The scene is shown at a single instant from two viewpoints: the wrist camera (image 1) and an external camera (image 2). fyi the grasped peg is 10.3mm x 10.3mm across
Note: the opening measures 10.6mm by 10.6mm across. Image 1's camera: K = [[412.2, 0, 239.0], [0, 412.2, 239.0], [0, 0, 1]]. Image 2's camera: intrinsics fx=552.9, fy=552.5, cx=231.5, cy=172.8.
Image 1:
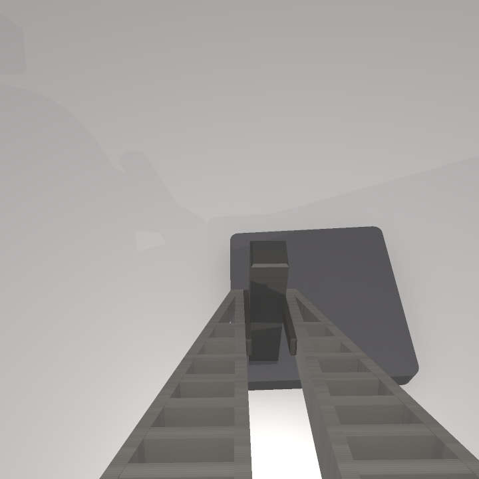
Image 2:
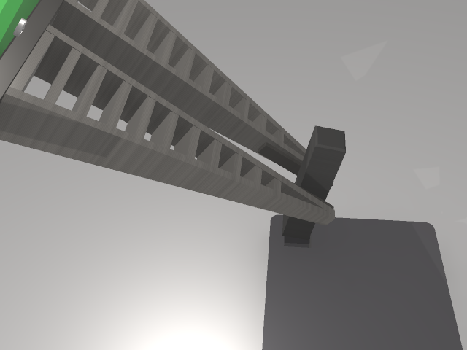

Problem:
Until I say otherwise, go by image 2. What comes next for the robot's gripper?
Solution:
Swing the grasped peg's rear end 11° left and 3° away from the camera, pivoting on its tip. Move the grasped peg 1 mm right. Then push it straight in.
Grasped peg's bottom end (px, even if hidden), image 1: (262,349)
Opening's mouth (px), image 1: (262,350)
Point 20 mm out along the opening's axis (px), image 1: (261,328)
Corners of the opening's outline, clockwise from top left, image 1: (247,337), (275,336), (278,364), (248,365)
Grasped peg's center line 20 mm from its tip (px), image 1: (264,315)
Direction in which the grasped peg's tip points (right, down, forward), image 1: [0.00, 0.73, 0.69]
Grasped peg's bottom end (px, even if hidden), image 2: (295,228)
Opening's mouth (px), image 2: (297,236)
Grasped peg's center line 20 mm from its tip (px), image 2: (308,195)
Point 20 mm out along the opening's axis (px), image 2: (300,201)
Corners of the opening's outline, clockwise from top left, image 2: (284,226), (311,227), (311,247), (283,246)
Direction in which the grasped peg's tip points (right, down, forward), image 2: [-0.16, 0.68, 0.72]
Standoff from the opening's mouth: 5 mm
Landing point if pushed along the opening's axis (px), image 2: (294,236)
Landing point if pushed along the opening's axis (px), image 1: (262,353)

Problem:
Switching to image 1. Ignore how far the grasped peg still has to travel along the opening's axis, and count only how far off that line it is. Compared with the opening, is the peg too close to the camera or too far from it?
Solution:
Too close
